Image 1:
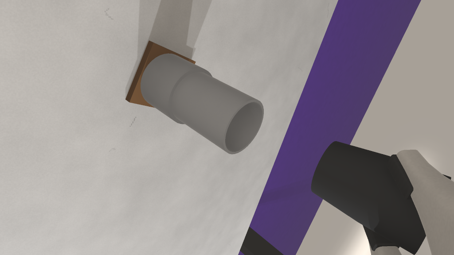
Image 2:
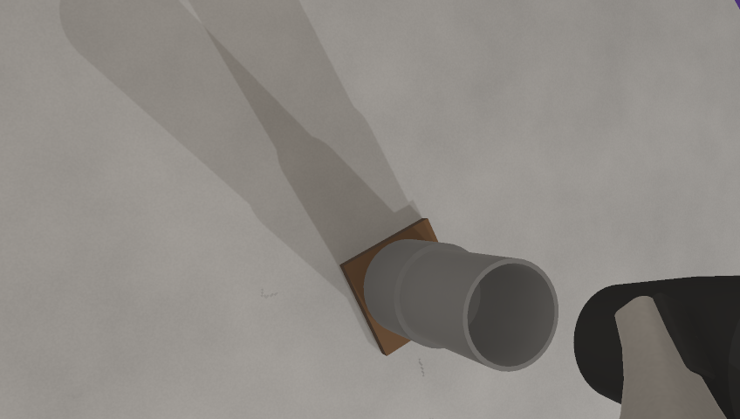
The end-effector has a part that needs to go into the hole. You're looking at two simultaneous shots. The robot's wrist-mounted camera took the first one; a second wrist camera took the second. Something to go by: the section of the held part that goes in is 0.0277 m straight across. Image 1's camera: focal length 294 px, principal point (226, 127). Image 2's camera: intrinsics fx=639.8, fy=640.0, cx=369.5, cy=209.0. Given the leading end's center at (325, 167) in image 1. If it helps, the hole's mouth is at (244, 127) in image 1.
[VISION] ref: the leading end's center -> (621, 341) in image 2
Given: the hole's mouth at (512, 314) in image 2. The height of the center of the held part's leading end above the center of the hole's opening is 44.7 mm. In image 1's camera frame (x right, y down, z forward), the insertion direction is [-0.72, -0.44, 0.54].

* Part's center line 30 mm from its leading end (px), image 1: (403, 202)
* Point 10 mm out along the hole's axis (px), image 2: (534, 320)
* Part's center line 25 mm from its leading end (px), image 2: (723, 359)
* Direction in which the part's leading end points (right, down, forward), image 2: [-0.32, 0.07, 0.94]
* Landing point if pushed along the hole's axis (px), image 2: (500, 309)
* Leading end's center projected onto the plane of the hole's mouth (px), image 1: (244, 121)
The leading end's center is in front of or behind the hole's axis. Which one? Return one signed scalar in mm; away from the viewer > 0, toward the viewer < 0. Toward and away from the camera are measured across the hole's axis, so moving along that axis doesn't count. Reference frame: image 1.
-3.2
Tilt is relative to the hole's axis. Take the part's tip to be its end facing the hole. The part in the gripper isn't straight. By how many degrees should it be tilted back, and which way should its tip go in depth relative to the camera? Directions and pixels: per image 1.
2°, tip toward the camera
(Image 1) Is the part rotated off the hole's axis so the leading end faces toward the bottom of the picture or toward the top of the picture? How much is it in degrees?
Down, 5 degrees
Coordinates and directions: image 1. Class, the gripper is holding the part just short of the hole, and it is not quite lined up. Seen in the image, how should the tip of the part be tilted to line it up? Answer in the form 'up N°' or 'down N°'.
up 5°
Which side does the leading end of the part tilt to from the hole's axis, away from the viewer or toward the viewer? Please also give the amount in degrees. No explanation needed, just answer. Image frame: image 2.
Away, 4 degrees
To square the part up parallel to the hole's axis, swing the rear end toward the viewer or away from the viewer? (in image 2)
Away
